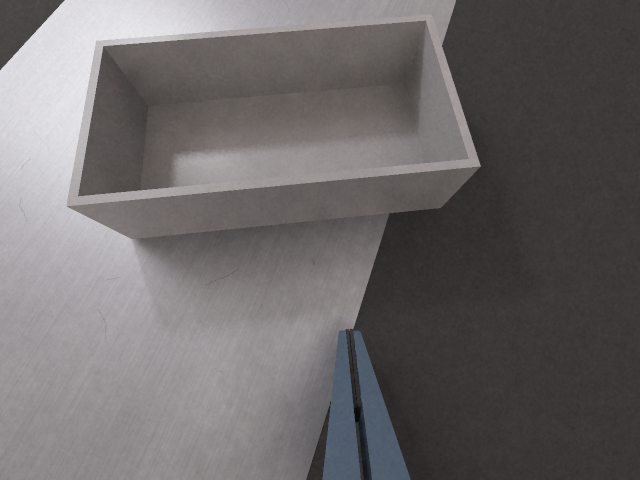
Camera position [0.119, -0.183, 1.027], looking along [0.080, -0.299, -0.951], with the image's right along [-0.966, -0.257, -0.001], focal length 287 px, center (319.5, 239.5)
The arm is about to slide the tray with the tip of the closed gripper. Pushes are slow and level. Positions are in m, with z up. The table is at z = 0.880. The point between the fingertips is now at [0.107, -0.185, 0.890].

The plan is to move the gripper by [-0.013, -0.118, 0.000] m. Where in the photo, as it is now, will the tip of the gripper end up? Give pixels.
[417, 131]

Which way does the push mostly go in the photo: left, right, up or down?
up

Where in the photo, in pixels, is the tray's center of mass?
[280, 136]

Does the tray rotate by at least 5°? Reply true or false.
true
